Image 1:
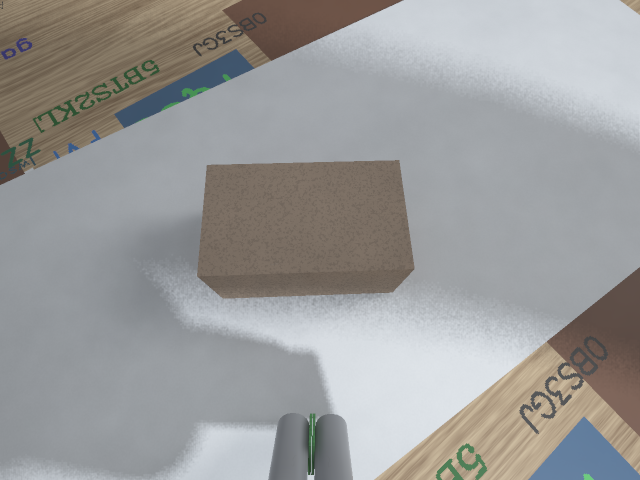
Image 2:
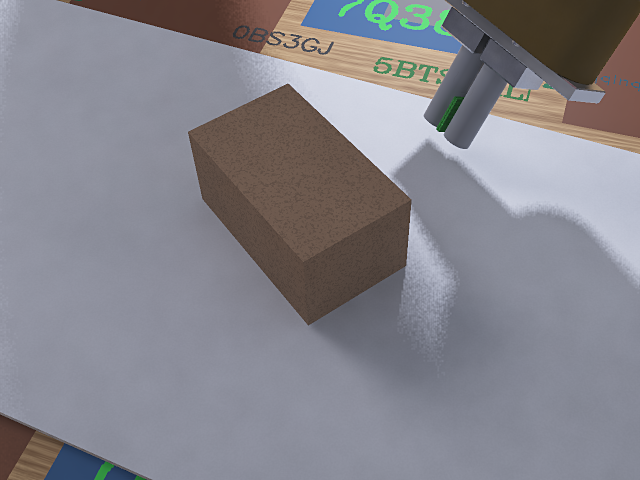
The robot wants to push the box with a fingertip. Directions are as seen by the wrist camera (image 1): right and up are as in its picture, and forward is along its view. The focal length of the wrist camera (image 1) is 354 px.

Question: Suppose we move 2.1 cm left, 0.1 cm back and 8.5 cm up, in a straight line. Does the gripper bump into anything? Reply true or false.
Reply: true

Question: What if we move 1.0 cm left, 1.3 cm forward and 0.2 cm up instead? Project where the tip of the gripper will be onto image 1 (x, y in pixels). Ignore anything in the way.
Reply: (290, 408)
